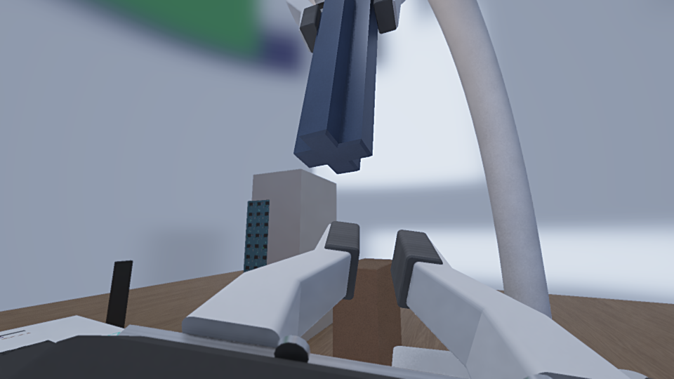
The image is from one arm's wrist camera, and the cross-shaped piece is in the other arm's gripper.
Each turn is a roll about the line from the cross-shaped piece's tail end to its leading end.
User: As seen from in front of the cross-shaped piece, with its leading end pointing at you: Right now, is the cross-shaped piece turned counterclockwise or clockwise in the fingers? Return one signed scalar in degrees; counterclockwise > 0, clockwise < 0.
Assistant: +8
